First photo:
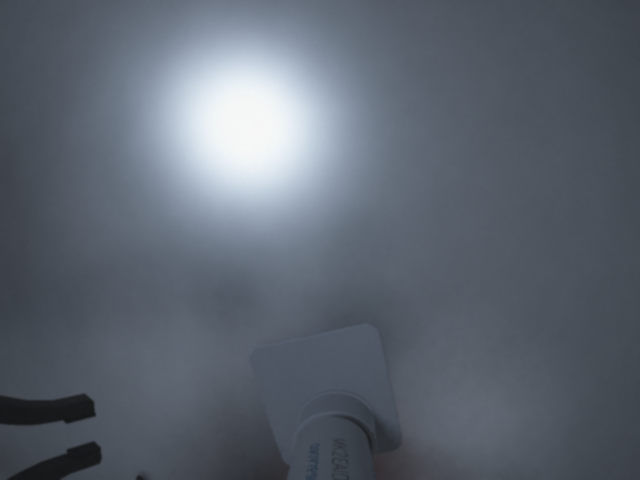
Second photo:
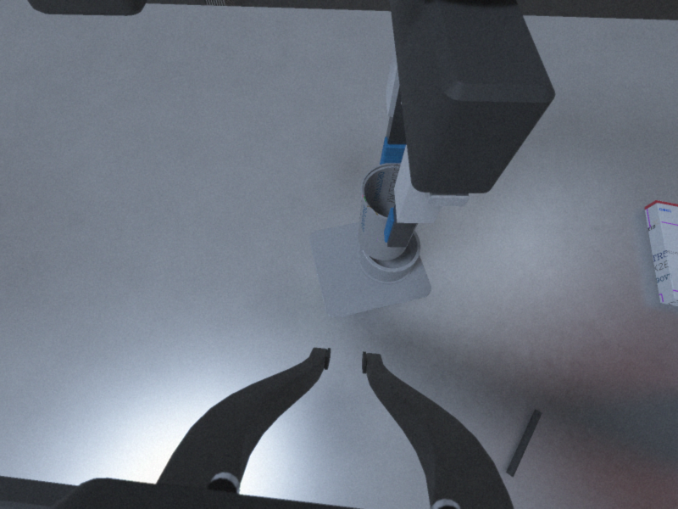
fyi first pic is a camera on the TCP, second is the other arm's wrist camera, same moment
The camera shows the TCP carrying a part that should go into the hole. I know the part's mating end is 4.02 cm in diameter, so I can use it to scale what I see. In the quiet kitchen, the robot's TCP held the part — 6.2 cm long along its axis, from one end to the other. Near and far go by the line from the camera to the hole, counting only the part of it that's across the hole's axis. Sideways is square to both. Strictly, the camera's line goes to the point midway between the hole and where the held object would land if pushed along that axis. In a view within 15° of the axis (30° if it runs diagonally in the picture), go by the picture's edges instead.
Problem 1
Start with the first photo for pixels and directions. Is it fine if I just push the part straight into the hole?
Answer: Not yet. Swing the part's back end 3° left, pivoting on its tip. Move the part 0.89 cm farther from the camera. Then push it straight in.

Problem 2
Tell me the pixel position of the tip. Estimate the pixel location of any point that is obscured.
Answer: (331, 447)

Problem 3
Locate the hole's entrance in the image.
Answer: (334, 447)

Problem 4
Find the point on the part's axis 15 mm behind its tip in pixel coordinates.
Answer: (331, 462)

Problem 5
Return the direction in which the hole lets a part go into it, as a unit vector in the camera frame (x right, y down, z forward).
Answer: [0.09, -0.01, 1.00]

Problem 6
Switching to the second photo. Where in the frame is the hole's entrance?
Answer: (391, 243)

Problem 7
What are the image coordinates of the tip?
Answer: (382, 237)

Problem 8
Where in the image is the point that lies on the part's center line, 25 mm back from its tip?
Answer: (387, 221)

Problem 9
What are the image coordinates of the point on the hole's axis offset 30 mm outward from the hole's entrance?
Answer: (397, 226)

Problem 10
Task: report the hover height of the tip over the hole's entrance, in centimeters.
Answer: 1.25

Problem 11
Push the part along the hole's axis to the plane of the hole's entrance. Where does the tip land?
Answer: (380, 244)

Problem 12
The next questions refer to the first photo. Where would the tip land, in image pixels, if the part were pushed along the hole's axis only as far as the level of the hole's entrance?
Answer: (333, 435)
